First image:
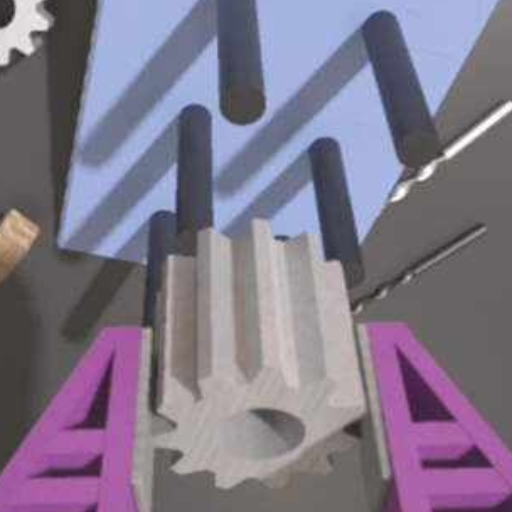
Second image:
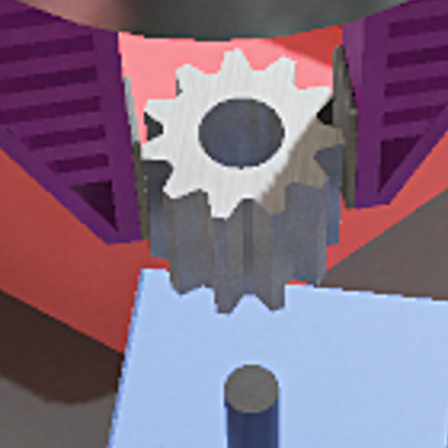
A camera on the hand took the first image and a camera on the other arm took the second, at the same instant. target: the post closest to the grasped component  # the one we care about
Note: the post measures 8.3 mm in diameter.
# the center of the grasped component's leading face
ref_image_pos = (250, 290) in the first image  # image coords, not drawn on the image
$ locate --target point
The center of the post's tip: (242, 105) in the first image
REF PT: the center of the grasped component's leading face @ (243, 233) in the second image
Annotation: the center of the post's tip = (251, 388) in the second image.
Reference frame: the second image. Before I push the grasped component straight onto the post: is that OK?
Yes. It's lined up and straight, so guide it straight on.
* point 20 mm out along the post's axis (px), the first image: (247, 176)
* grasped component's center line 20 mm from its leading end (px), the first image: (258, 411)
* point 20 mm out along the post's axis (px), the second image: (249, 321)
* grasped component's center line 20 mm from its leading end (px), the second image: (241, 148)
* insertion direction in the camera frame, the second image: [0.07, 0.49, 0.87]
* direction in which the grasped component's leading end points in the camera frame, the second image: [0.07, 0.49, 0.87]
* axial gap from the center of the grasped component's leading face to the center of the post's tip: 44.6 mm
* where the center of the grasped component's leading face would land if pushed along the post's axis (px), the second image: (249, 391)
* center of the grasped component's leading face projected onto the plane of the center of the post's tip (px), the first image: (240, 108)
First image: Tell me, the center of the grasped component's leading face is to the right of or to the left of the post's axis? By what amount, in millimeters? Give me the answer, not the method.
left, 0.5 mm
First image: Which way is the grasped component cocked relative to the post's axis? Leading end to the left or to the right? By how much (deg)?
0 deg
